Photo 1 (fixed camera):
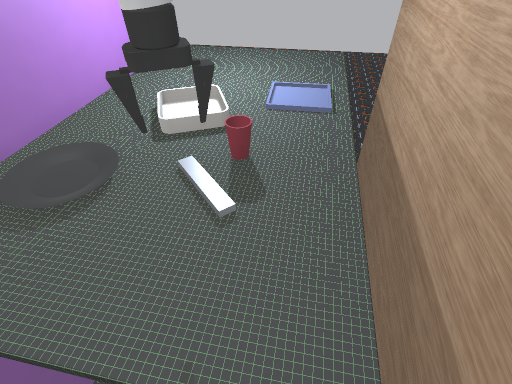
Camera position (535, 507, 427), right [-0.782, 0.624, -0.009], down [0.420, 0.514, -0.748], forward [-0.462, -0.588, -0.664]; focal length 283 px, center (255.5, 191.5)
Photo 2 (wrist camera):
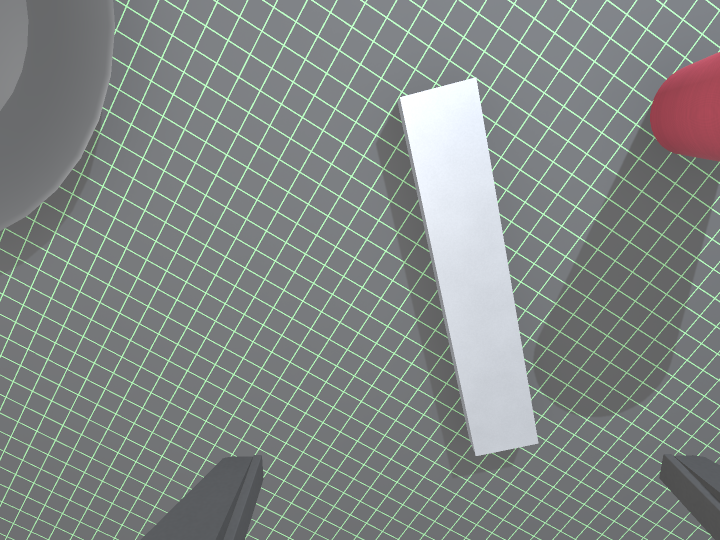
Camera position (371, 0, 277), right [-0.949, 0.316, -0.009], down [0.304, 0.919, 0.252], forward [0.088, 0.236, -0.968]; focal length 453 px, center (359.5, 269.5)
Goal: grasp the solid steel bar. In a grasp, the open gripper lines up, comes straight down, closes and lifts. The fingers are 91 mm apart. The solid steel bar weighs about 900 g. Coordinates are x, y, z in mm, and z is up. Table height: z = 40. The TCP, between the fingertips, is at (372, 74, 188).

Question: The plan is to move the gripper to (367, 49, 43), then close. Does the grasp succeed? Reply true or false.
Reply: false
